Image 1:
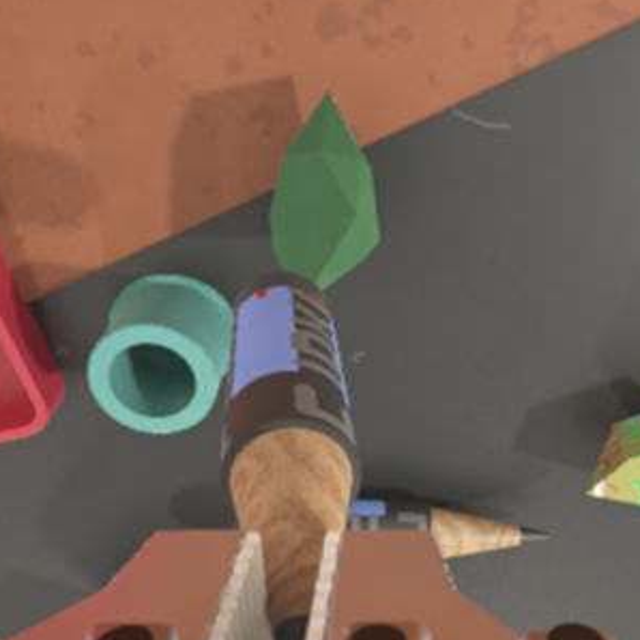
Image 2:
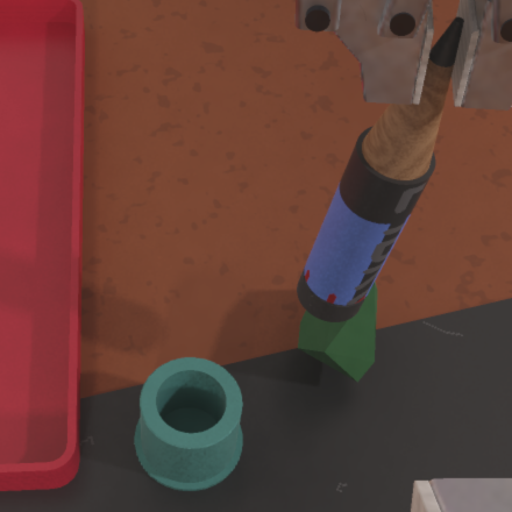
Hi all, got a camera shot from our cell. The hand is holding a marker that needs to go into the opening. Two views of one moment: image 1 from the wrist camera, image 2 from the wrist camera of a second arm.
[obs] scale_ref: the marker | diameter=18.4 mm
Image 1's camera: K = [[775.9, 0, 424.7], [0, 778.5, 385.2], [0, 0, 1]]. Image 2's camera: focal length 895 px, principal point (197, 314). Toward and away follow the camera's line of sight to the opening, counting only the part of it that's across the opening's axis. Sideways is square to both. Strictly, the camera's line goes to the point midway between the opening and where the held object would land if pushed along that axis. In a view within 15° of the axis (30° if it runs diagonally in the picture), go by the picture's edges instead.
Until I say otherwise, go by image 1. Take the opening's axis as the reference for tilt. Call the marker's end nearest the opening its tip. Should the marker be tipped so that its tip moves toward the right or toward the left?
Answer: Its tip should move toward the right.

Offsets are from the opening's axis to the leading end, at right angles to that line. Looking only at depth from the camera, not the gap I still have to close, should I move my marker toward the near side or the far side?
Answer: Toward the far side.

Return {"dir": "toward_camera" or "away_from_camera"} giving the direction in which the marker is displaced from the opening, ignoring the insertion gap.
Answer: {"dir": "toward_camera"}

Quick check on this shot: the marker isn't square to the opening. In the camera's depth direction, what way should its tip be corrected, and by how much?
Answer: Toward the camera, 4°
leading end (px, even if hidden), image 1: (282, 314)
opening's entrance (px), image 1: (152, 381)
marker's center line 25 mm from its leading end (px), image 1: (285, 372)
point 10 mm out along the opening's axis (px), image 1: (142, 403)
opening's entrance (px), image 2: (191, 401)
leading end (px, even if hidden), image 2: (328, 296)
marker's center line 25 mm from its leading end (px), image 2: (354, 240)
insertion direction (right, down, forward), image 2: [-0.04, 0.54, 0.84]
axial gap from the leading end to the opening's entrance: 22.3 mm
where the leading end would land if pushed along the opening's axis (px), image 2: (316, 338)
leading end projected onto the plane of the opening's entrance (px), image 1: (290, 272)

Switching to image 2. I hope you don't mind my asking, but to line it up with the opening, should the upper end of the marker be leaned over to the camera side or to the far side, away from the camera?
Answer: Camera side

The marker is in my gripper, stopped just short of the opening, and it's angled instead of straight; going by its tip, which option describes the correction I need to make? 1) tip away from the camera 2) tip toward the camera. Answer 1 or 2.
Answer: 1

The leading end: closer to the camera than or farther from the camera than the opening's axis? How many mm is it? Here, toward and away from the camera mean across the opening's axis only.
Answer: 28.3 mm farther

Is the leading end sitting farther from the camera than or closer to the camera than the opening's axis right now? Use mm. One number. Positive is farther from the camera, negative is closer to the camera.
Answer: 28.3

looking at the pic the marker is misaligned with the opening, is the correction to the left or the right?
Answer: to the left

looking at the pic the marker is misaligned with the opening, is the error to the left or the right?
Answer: to the right
